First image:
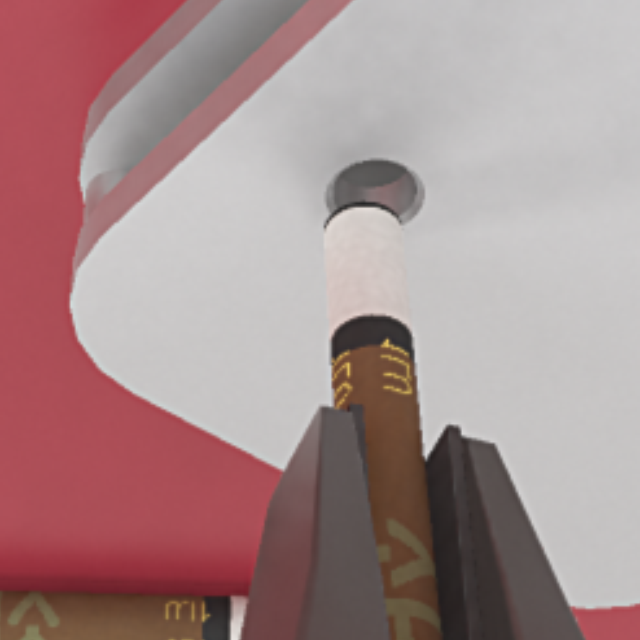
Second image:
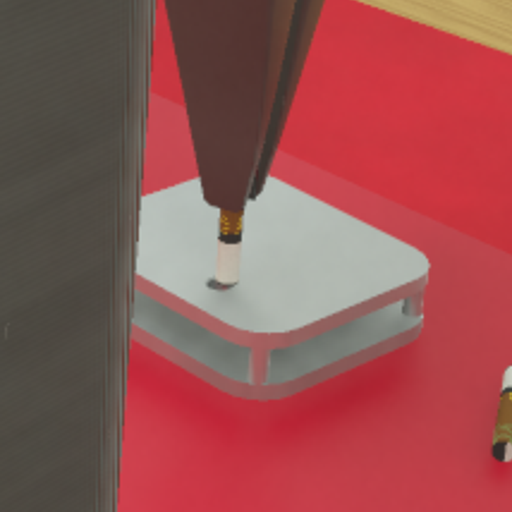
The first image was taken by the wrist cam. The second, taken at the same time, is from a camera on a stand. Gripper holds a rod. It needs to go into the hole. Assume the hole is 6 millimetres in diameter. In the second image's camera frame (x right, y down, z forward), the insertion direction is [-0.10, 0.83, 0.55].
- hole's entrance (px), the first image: [375, 196]
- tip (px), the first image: [363, 230]
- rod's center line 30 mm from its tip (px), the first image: [388, 572]
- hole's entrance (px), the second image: [219, 283]
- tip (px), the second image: [227, 280]
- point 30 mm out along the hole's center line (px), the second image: [227, 168]
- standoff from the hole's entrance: 1.4 mm
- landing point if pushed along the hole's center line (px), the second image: [226, 286]
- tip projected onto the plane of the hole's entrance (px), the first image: [362, 216]

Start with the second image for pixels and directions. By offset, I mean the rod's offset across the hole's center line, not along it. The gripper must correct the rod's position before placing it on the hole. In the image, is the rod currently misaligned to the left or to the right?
To the right

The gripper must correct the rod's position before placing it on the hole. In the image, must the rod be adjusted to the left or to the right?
To the left

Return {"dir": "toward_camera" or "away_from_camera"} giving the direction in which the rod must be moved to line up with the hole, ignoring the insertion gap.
{"dir": "away_from_camera"}

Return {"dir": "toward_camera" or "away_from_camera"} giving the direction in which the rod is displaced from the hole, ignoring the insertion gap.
{"dir": "toward_camera"}

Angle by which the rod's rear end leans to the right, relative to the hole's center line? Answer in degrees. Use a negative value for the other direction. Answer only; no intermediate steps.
0

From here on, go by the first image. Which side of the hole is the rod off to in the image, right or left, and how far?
Left, 1.0 mm
